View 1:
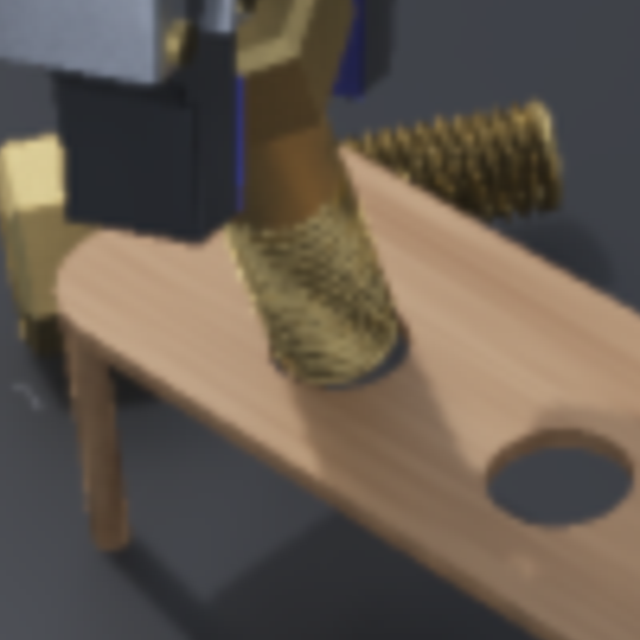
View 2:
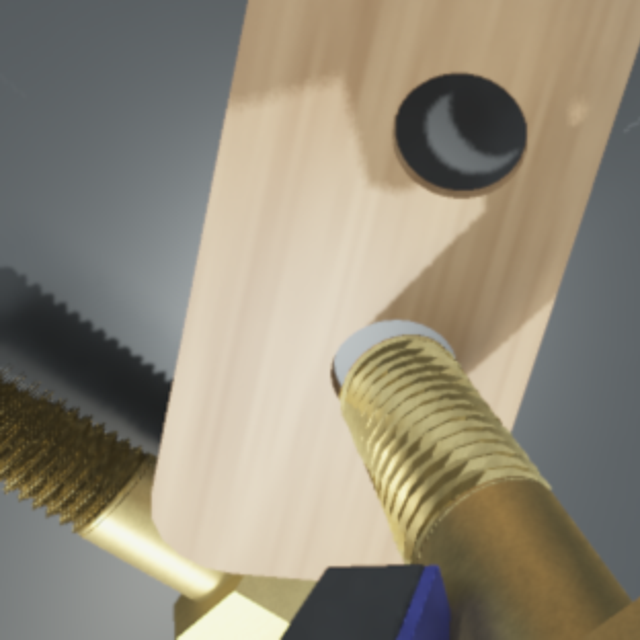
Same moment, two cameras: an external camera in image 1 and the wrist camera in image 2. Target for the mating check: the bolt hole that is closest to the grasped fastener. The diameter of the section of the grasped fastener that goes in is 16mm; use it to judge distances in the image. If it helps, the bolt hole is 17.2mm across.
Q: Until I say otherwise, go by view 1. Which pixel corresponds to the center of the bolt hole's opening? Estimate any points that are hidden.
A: (339, 343)
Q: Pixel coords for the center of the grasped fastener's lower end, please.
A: (334, 329)
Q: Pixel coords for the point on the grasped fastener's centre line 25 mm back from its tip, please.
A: (292, 220)
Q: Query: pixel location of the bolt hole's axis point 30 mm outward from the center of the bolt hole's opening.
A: (321, 141)
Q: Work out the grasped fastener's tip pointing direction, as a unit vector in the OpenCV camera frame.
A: [0.17, 0.50, 0.85]
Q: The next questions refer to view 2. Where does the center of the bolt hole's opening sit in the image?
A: (395, 373)
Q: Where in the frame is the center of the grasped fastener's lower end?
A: (399, 384)
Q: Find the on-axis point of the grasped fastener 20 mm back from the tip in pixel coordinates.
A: (444, 464)
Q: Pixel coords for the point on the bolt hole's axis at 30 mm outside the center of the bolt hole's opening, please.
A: (359, 539)
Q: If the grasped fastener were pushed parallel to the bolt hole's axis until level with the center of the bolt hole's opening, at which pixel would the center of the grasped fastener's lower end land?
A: (401, 372)
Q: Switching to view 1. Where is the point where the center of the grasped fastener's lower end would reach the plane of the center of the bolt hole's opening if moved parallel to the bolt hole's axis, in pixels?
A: (336, 347)
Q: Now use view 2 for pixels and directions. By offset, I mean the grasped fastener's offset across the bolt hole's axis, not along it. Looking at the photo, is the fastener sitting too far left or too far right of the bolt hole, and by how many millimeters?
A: Too far right, 0.8 mm
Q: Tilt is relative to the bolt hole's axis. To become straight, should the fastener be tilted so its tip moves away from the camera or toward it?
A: It should be tilted so its tip moves toward the camera.
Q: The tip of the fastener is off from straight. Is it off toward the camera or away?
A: away
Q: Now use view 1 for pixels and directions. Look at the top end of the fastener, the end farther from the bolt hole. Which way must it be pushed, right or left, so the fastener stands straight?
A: Right
